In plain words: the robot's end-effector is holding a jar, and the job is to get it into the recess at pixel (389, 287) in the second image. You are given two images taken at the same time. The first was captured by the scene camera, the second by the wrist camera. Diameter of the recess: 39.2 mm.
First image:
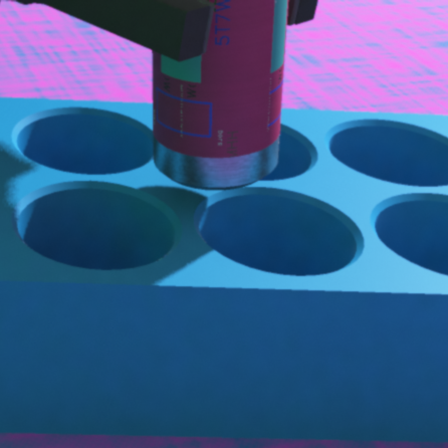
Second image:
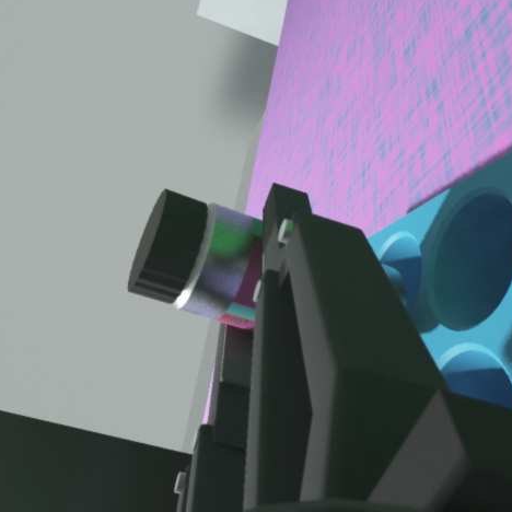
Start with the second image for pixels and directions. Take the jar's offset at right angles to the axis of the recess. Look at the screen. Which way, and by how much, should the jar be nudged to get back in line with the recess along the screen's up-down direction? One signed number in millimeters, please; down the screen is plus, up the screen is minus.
-9.9 mm

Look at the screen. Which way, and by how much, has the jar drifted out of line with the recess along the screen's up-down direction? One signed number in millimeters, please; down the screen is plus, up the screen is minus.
+9.9 mm

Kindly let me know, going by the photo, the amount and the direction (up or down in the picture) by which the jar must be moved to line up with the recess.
Up, 9.9 mm

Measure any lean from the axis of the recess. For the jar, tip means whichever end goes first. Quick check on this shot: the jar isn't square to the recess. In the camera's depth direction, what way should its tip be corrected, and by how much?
Toward the camera, 7°

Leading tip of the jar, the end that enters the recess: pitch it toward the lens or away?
Toward the lens

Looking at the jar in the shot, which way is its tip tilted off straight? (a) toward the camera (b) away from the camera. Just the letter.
b

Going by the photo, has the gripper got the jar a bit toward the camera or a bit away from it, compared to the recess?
A bit toward the camera, 18.6 mm.
